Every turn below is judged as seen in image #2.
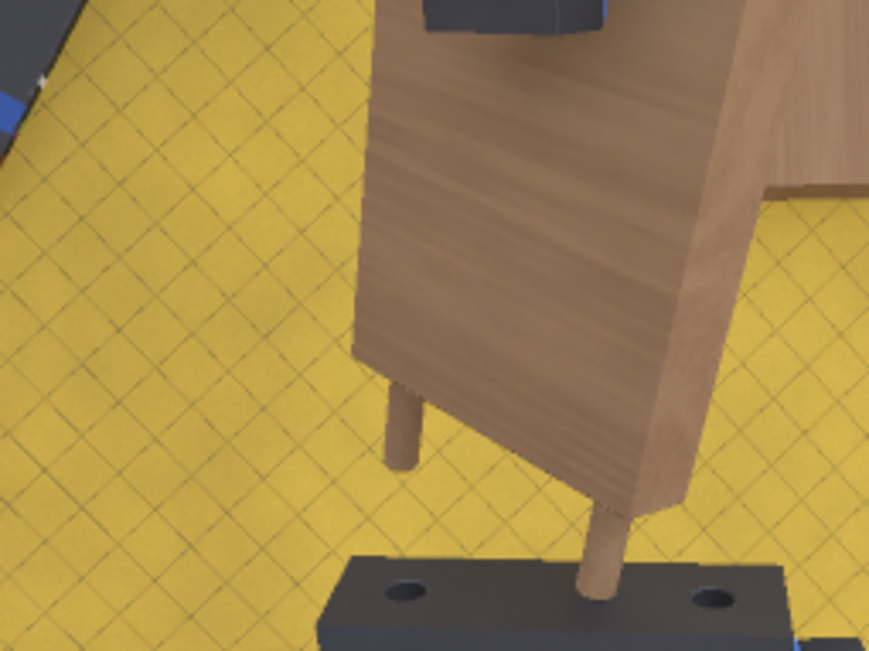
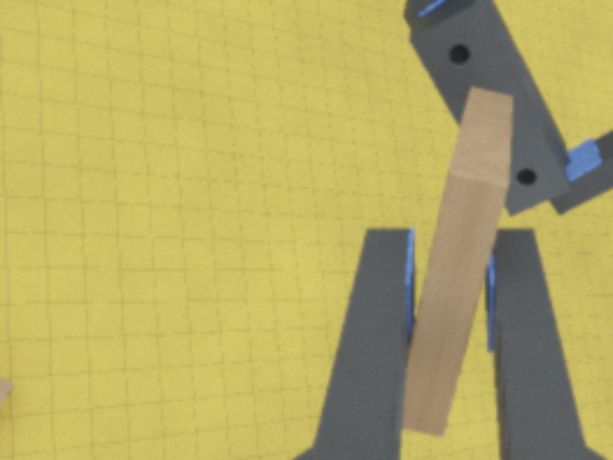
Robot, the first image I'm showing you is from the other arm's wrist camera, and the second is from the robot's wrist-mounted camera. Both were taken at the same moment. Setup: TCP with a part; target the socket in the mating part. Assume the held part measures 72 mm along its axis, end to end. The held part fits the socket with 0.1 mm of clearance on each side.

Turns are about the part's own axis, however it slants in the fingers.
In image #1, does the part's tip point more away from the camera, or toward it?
away
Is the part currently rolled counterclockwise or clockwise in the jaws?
clockwise
